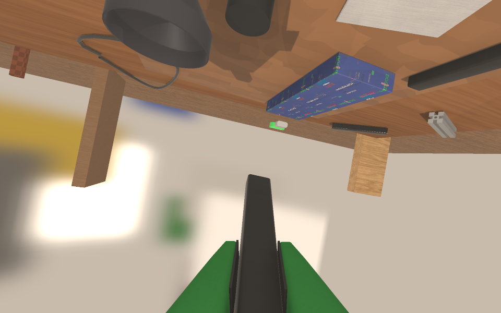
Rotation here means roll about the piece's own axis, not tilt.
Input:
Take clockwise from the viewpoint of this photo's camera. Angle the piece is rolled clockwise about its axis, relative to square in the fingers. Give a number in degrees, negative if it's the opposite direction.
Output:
14
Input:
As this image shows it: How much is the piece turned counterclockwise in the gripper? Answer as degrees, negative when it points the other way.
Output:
-14
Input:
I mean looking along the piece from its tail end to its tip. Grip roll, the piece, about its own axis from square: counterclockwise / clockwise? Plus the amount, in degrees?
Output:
14 deg clockwise
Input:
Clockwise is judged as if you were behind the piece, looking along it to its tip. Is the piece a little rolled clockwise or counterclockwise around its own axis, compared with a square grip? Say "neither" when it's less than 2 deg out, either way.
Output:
clockwise
